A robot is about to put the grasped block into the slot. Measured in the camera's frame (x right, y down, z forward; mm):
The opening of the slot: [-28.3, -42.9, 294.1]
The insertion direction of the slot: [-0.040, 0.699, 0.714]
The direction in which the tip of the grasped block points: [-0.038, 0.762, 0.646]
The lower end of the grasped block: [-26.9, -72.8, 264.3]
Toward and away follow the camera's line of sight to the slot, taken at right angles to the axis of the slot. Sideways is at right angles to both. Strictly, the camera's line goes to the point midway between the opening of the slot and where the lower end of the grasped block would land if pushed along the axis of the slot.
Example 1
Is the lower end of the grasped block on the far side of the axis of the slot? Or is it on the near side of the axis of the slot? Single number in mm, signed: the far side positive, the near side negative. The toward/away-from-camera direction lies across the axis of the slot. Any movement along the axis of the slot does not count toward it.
0.6

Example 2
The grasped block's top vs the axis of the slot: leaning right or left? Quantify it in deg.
0 degrees

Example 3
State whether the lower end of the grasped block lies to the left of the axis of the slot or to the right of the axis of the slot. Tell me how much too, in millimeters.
0.3 mm left

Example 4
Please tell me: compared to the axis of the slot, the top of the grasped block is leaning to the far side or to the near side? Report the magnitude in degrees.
5 degrees to the far side
